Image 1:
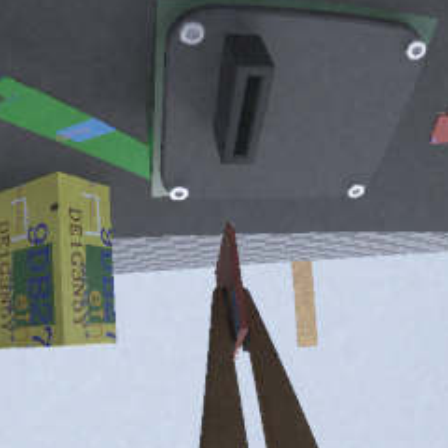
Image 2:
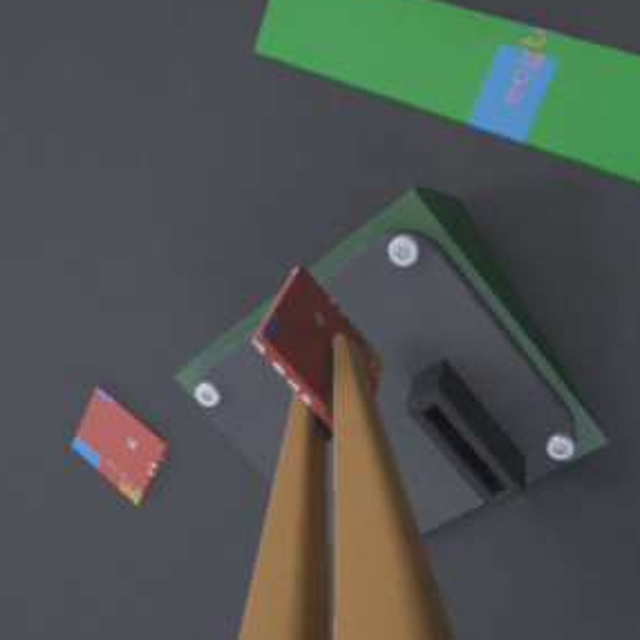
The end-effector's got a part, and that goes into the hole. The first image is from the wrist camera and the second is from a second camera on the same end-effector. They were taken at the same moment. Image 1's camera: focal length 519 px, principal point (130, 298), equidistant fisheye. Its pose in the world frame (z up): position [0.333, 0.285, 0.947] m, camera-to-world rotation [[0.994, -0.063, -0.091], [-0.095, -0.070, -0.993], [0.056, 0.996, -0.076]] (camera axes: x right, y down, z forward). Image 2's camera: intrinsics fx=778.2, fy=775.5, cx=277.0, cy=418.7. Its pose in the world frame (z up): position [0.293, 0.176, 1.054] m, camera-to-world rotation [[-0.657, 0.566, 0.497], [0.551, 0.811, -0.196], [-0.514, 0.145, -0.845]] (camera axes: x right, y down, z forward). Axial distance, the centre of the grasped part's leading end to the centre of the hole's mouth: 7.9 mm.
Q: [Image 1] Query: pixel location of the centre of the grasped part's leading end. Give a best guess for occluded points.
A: (223, 248)
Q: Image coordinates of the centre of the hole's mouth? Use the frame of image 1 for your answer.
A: (246, 119)
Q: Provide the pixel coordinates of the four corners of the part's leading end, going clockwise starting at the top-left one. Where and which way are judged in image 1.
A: (225, 222), (233, 222), (221, 271), (214, 271)
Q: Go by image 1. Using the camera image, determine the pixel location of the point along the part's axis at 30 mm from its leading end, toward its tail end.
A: (234, 343)
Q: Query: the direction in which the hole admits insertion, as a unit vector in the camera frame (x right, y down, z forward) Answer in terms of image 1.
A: [-0.06, -0.86, 0.51]
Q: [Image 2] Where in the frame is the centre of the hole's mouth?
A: (465, 452)
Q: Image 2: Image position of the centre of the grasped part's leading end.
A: (339, 316)
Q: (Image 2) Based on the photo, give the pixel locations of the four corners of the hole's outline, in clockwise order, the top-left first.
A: (423, 413), (435, 405), (506, 490), (494, 496)
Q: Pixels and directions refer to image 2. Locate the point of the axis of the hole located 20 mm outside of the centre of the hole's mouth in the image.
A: (459, 510)
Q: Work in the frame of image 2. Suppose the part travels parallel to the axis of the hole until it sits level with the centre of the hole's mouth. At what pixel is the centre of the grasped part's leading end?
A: (347, 300)
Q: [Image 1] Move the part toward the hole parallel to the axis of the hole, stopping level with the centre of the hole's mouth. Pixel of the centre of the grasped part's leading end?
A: (219, 226)
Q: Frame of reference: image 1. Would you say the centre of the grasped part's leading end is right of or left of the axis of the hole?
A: Left
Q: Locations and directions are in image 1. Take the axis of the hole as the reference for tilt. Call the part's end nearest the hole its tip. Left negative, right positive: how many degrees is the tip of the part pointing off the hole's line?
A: 2.8°
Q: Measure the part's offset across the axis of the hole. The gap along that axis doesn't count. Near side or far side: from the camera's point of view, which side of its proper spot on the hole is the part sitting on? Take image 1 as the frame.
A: Far side
